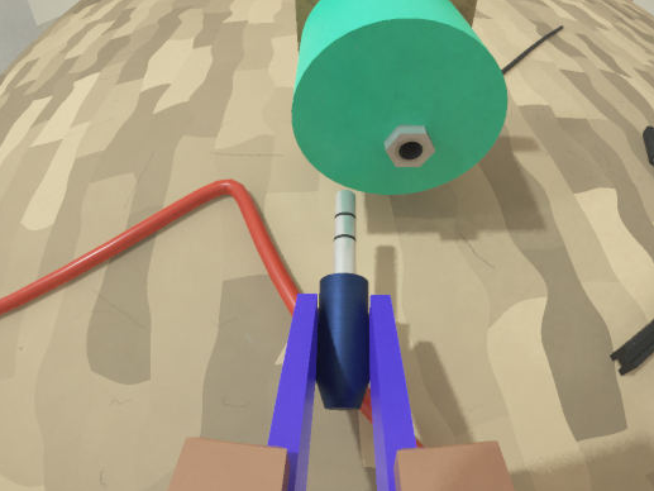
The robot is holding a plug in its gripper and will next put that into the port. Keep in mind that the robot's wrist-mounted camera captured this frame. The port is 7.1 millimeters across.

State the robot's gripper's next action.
Tilt the plug's back end 3.7 degrees to the right and 4.6 degrees toward the viewer, pivoting on its tip. Shift the plug 21.0 mm to the right and 13.0 mm toward the viewer. Then slide it straight in.
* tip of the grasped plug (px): (345, 193)
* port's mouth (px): (410, 150)
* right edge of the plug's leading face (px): (352, 193)
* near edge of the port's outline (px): (410, 141)
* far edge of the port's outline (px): (411, 159)
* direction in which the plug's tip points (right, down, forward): [0.01, -0.85, 0.52]
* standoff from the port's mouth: 1.5 mm
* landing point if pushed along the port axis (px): (345, 190)
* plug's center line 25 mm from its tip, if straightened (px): (349, 262)
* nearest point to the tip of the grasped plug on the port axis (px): (411, 154)
